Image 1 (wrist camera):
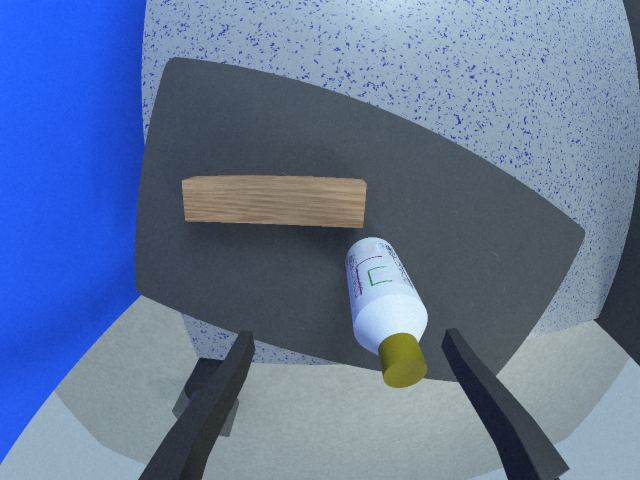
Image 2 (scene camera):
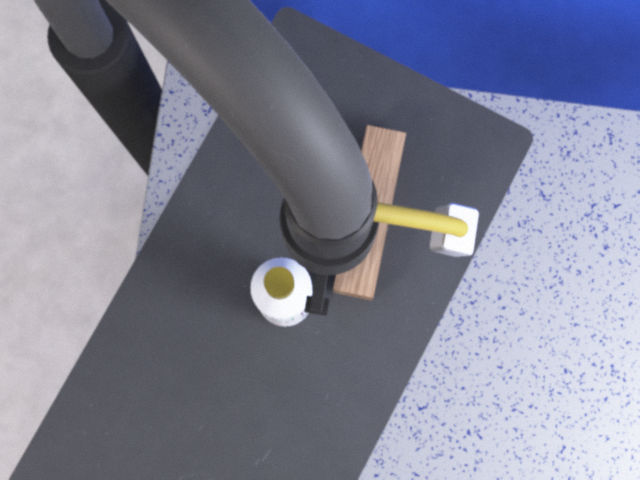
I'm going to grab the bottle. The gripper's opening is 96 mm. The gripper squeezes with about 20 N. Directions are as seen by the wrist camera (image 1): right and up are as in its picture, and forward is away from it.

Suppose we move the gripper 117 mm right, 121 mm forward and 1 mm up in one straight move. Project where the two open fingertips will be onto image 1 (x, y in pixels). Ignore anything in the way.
(408, 290) and (491, 286)

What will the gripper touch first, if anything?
The bottle

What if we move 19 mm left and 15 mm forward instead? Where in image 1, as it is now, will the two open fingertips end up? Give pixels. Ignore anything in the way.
(228, 329) and (401, 331)

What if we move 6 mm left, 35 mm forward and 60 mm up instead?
(255, 222) and (414, 223)
